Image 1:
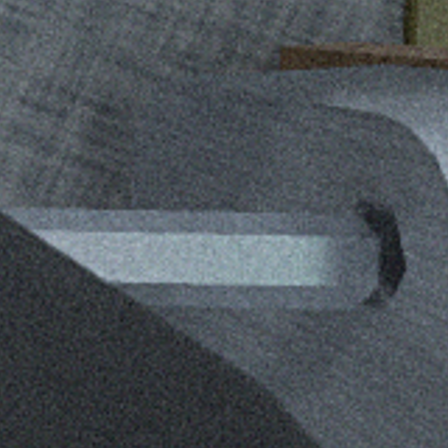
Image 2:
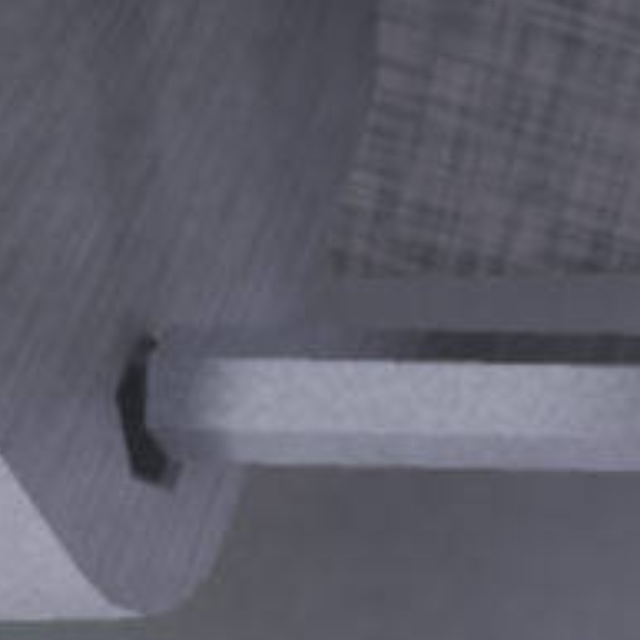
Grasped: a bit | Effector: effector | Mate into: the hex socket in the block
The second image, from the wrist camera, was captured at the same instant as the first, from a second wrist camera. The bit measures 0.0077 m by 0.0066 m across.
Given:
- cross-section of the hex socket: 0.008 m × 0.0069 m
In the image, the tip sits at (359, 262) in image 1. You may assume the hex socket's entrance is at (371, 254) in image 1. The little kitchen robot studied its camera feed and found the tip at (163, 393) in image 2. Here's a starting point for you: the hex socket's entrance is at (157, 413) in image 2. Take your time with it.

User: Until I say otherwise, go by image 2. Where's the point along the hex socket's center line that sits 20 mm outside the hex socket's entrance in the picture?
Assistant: (505, 401)
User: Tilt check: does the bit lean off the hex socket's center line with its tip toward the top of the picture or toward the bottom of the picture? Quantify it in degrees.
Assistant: 3.2 deg up
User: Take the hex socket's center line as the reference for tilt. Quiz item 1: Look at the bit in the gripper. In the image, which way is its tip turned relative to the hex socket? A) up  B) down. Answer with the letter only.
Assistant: A
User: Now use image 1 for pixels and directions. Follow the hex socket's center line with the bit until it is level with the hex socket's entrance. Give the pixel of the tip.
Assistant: (365, 262)
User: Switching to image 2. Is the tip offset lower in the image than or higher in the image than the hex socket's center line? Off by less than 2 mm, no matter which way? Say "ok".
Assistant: ok
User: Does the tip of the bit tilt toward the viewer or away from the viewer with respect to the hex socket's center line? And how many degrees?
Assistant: 3.4 deg toward
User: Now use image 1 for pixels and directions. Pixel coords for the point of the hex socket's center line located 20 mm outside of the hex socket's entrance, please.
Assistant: (115, 269)
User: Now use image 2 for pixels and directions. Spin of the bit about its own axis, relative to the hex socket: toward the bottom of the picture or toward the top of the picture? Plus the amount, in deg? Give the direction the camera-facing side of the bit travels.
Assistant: 17.2 deg up
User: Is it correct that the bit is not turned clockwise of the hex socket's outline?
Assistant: No
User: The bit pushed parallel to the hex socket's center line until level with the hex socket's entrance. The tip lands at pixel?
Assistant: (156, 393)
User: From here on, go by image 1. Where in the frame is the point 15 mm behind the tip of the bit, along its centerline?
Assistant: (170, 258)
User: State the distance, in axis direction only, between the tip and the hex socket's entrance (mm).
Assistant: 0
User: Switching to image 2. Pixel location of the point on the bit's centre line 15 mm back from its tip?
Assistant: (428, 398)
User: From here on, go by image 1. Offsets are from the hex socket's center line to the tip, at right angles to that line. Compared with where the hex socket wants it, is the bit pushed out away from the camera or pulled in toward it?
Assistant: Pushed out
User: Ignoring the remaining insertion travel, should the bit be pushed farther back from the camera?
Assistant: No.
